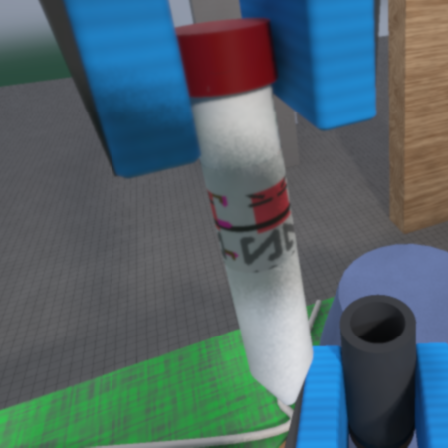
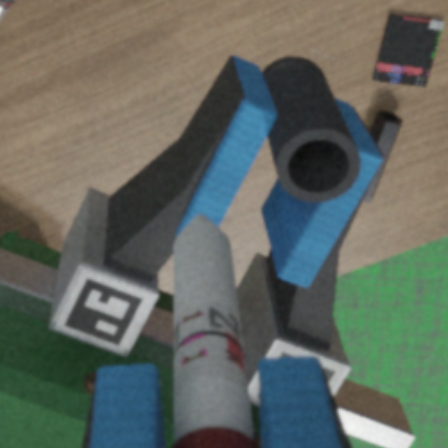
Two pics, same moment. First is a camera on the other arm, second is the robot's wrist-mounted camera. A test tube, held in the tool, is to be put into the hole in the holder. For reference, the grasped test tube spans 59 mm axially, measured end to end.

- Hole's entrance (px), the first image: [377, 321]
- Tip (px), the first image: [288, 398]
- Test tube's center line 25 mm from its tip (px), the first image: [264, 272]
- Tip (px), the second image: [200, 220]
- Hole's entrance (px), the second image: [318, 166]
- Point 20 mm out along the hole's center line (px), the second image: [342, 235]
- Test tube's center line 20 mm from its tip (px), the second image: [205, 291]
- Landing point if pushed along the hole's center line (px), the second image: [200, 213]
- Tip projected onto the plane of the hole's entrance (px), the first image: [290, 406]

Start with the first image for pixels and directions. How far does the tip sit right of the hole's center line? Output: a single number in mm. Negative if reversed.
-17.0

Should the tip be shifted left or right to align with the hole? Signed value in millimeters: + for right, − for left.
+17.0

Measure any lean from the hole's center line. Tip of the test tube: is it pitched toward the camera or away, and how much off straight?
Toward, 2°

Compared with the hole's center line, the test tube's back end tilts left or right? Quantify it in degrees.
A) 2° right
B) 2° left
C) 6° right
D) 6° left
B

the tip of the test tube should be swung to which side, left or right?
left

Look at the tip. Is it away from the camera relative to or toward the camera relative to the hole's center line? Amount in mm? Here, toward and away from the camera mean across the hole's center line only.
15.8 mm toward

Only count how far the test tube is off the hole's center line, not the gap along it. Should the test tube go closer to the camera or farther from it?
Farther
